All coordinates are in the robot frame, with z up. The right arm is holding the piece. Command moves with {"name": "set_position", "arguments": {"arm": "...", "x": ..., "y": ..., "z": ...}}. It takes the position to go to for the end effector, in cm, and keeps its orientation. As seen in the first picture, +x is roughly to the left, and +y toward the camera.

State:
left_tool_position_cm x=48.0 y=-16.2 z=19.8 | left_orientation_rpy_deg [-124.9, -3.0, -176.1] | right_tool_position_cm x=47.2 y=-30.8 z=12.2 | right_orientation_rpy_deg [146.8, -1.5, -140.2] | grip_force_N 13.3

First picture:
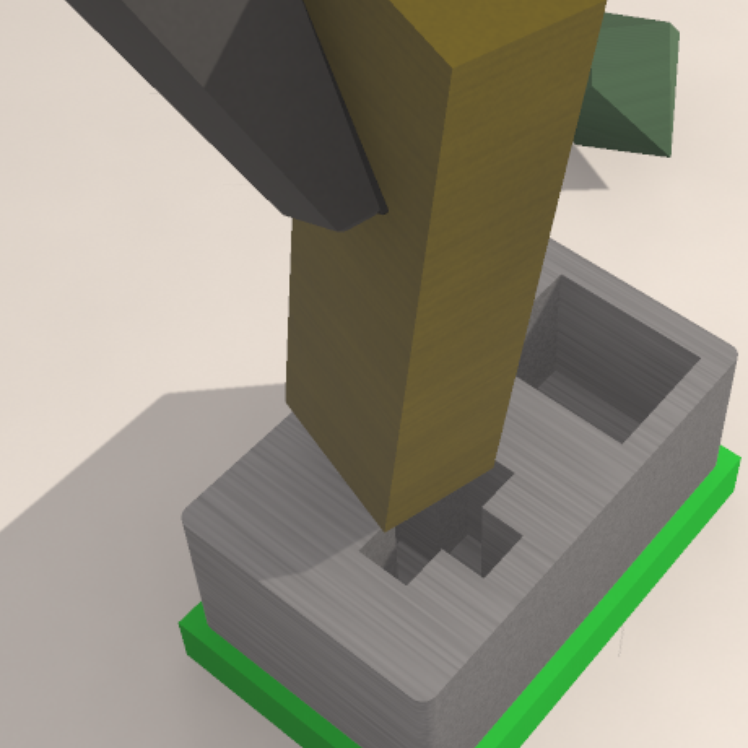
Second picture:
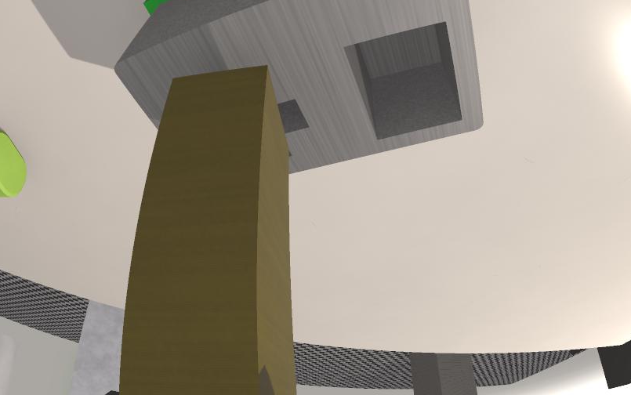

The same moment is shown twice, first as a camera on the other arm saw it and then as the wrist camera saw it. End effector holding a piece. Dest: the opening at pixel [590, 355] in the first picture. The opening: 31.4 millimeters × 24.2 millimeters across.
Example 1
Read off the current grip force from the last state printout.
13.3 N
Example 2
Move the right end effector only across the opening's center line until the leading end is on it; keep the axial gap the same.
{"name": "set_position", "arguments": {"arm": "right", "x": 43.9, "y": -33.4, "z": 12.2}}
